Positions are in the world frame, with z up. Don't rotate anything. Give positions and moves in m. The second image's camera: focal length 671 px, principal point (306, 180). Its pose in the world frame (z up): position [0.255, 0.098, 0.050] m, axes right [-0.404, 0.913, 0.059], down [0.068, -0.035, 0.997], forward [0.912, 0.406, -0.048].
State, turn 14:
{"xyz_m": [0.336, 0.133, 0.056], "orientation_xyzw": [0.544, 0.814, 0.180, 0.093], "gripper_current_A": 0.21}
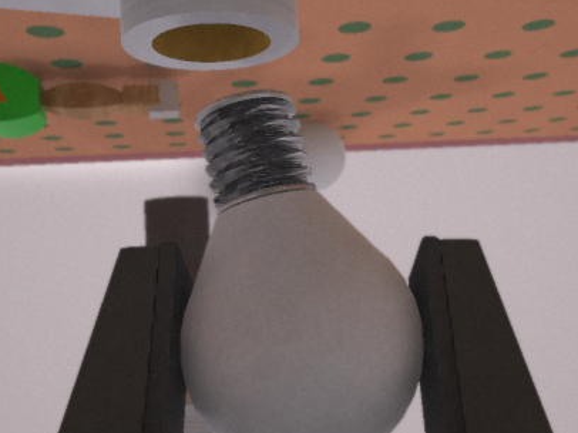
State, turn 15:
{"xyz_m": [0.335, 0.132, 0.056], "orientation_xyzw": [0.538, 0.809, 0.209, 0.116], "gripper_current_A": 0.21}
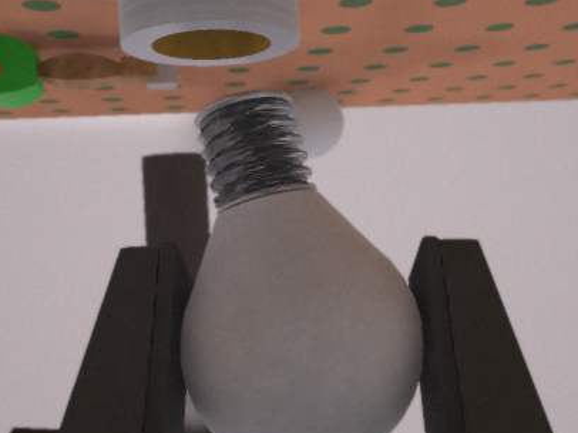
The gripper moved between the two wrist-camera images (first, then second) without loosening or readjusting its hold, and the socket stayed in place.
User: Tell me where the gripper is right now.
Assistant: [0.335, 0.132, 0.056]
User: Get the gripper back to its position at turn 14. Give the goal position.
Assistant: [0.336, 0.133, 0.056]
